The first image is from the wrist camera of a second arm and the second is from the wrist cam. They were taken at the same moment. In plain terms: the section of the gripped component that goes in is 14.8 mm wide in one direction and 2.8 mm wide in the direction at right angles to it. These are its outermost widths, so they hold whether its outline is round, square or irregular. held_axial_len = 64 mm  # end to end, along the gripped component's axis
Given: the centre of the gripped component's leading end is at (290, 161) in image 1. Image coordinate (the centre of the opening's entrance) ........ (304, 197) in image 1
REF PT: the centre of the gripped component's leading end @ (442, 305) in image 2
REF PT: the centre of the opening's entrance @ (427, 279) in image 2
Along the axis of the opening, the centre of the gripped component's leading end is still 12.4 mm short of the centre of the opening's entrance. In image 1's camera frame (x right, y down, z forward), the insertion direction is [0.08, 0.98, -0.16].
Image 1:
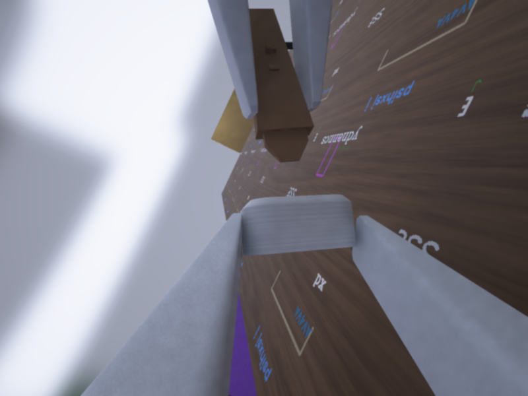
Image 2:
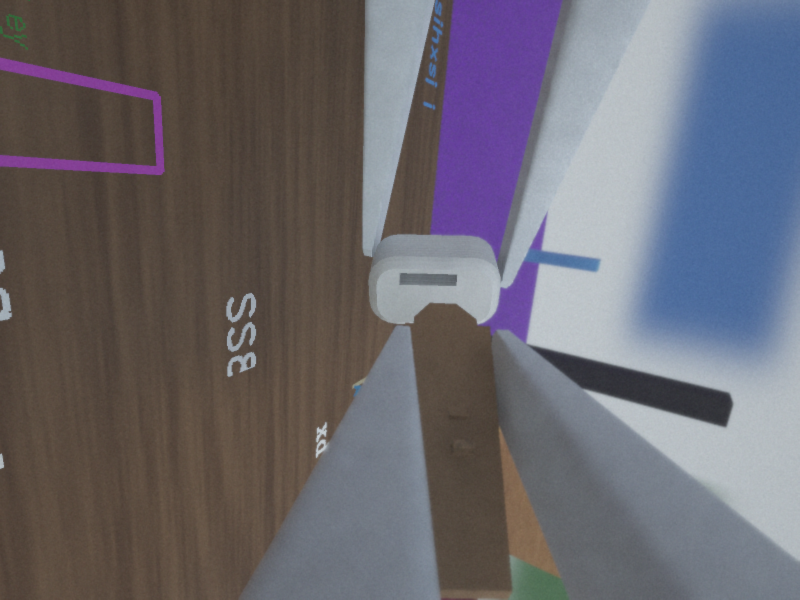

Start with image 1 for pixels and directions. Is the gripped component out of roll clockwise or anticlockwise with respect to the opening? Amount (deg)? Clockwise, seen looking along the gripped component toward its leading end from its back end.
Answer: 4° clockwise

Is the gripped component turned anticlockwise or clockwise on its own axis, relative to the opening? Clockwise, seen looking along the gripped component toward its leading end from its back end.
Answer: clockwise

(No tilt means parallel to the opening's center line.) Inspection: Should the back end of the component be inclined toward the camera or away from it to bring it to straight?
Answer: The back end should be inclined 6° toward the camera.

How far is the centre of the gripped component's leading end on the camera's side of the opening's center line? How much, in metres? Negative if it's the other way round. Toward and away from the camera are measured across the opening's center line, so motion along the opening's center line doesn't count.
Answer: 0.001

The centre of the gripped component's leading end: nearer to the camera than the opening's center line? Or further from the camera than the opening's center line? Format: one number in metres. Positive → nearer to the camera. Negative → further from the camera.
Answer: 0.001

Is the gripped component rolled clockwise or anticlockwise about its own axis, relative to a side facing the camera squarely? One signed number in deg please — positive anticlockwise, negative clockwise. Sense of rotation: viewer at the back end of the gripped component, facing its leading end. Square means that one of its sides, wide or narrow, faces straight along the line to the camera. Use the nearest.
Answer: 17

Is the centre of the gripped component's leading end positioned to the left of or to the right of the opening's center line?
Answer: left

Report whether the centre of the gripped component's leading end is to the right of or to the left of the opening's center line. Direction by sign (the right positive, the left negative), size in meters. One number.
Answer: -0.004
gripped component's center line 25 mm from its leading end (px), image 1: (277, 96)
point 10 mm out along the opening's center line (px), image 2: (427, 298)
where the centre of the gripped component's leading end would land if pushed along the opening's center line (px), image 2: (441, 280)
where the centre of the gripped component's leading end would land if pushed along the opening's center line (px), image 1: (293, 197)

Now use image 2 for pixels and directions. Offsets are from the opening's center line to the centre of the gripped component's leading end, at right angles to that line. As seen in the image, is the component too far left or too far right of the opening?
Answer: Too far right

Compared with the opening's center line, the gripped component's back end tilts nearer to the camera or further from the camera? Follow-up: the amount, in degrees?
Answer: 8° further

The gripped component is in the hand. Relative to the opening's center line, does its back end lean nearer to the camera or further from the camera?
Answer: further
